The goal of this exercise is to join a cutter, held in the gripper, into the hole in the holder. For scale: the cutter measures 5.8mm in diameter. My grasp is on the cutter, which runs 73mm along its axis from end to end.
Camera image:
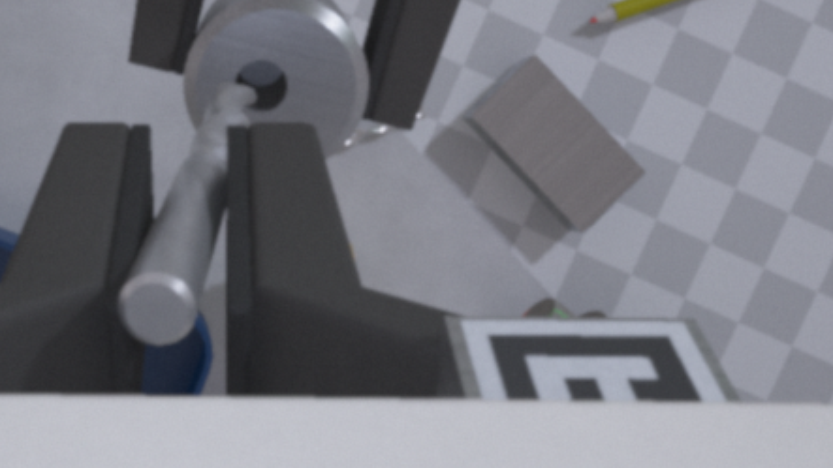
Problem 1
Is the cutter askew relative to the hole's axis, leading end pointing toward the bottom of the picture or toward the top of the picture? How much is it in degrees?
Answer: 0 deg

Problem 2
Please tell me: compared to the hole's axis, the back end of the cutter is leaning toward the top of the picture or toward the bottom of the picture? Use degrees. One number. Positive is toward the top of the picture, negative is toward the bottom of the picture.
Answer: 0

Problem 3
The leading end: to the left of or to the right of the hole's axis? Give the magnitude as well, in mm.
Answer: left, 3.4 mm

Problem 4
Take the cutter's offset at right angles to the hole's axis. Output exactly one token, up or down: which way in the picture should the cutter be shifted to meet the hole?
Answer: up

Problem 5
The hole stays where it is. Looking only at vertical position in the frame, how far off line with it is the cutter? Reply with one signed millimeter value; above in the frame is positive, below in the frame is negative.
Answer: -0.7 mm

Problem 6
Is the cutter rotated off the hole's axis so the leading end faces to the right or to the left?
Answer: right

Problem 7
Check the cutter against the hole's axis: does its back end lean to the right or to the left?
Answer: left
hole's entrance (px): [261, 86]
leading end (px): [236, 93]
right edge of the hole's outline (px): [287, 86]
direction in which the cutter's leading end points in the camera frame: [0.12, -0.31, 0.94]

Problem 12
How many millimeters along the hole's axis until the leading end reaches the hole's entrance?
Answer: Unclear from nearly end-on: probably 0 to 12 mm. A look from the side would settle it.
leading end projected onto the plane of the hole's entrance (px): [236, 91]
